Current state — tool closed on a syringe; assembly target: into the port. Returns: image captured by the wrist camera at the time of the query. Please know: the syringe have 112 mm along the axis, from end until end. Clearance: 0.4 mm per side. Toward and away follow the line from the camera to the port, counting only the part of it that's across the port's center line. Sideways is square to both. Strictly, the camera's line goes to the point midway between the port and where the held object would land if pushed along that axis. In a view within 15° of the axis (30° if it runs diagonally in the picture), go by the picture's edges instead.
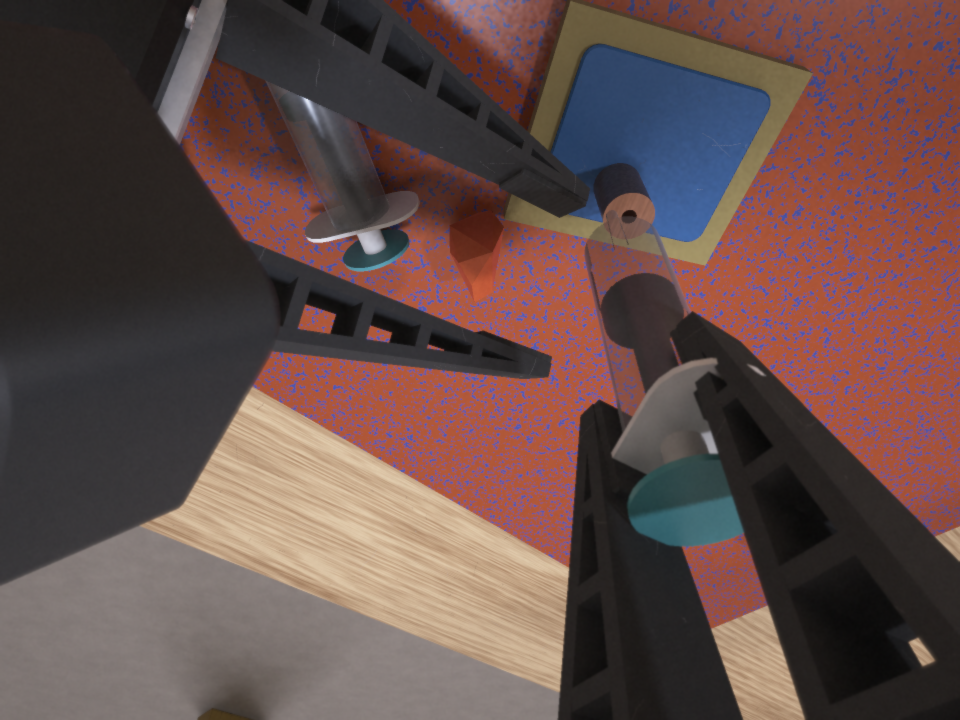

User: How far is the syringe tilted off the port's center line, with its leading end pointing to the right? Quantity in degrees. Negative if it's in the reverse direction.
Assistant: +1
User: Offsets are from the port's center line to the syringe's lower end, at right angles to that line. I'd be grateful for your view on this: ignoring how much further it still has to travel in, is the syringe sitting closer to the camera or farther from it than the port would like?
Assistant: closer
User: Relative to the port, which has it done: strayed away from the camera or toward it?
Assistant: toward
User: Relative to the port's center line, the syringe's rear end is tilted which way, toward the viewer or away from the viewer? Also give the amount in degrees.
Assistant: 0 deg
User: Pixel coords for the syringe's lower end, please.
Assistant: (611, 215)
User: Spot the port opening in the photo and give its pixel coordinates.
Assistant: (629, 216)
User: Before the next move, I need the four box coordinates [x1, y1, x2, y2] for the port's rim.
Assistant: [621, 209, 636, 223]
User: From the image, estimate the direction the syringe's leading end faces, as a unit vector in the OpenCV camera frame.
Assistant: [0.00, -0.65, 0.76]
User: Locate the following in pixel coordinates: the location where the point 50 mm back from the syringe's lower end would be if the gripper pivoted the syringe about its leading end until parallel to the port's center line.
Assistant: (642, 306)
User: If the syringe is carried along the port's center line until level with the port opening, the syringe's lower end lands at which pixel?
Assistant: (605, 197)
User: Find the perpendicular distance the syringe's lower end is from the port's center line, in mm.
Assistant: 11 mm
